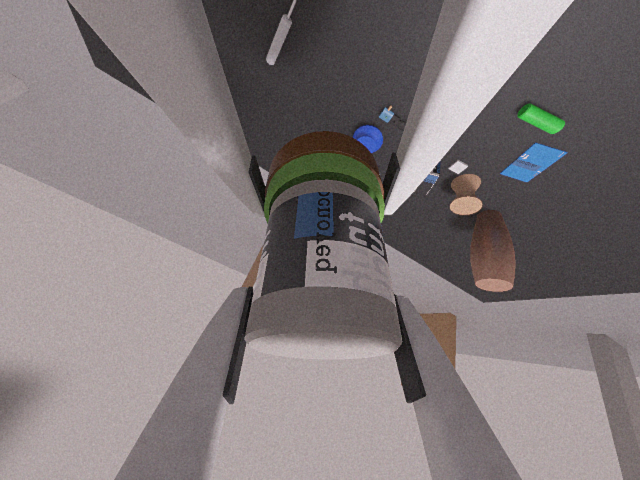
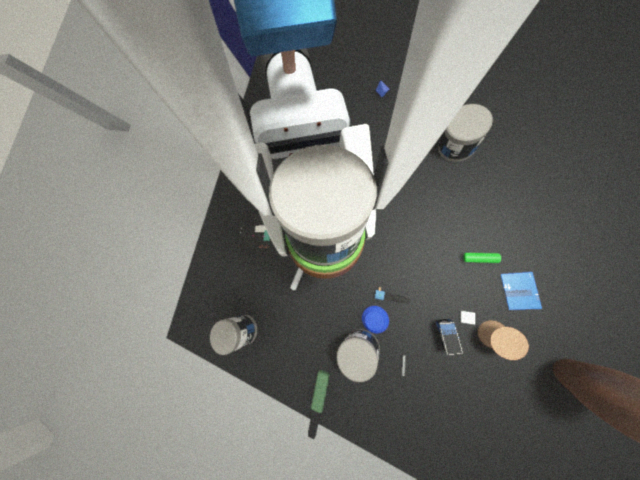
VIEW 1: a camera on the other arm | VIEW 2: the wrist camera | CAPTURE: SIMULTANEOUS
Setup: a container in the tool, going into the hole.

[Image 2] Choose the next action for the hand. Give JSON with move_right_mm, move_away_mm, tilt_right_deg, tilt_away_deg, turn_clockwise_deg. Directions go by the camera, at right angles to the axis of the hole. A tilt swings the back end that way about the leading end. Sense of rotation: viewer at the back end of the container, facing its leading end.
{"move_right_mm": -0.2, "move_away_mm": 0.5, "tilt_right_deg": 1, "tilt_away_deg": 2, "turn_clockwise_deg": 0}
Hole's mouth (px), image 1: (324, 218)
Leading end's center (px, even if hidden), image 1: (324, 220)
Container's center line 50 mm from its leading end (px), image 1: (323, 299)
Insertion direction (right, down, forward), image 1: [0.00, -0.80, 0.60]
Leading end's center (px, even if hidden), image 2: (325, 230)
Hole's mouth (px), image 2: (324, 230)
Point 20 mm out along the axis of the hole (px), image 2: (324, 221)
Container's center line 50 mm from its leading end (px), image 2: (323, 204)
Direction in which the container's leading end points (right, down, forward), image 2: [0.05, 0.33, 0.94]
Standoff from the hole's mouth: 1 mm
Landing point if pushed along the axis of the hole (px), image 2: (325, 231)
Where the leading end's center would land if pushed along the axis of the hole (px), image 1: (324, 218)
